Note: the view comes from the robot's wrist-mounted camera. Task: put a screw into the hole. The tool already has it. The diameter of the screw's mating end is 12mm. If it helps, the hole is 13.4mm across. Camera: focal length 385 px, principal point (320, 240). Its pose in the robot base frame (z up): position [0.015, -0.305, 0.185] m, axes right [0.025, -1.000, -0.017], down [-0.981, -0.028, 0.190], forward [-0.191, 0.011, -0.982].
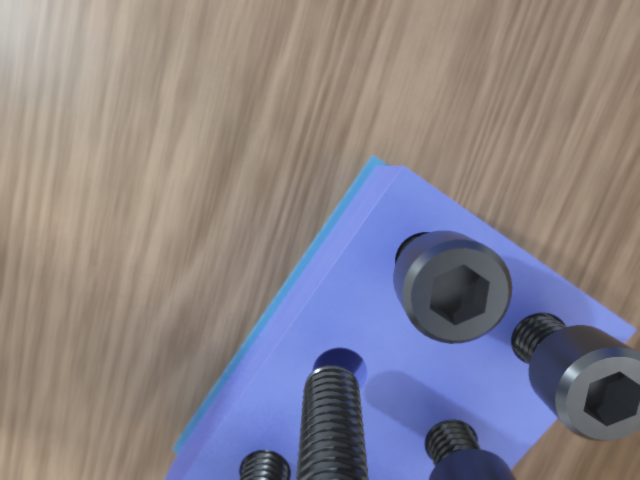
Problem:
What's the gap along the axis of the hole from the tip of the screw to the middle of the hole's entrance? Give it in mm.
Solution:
11 mm
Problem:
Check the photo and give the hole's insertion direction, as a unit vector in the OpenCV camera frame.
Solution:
[0.02, -0.19, 0.98]
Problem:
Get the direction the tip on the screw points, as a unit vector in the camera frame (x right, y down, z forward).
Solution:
[0.02, -0.34, 0.94]
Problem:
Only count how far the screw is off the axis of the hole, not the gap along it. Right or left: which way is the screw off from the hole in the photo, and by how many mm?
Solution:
Left, 2 mm
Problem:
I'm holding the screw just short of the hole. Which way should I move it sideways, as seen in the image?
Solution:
Right.
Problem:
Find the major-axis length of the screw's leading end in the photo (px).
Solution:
54 px
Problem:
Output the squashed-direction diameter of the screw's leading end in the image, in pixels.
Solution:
43 px
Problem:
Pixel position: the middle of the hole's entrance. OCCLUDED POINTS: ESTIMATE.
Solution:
(339, 373)
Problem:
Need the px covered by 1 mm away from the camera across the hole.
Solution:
3.8
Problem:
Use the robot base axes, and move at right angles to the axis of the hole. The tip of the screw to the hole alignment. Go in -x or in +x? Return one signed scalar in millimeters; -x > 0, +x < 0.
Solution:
3
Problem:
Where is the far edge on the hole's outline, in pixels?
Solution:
(340, 397)
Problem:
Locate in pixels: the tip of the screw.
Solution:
(331, 386)
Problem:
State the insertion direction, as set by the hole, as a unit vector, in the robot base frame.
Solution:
[0.00, 0.00, -1.00]
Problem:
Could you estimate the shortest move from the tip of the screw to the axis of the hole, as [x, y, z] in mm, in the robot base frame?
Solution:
[-3.0, -2.2, 0.0]
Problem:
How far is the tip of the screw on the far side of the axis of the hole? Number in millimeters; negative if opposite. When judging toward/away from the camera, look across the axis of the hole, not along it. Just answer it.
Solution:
-3
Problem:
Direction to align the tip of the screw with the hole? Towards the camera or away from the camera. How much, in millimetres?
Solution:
away, 3 mm
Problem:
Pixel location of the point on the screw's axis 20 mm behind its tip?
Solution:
(332, 471)
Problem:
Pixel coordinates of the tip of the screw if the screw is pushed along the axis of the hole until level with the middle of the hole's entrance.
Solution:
(331, 361)
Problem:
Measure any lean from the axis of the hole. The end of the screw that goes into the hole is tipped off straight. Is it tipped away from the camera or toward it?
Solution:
toward
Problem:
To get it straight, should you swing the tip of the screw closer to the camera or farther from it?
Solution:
farther
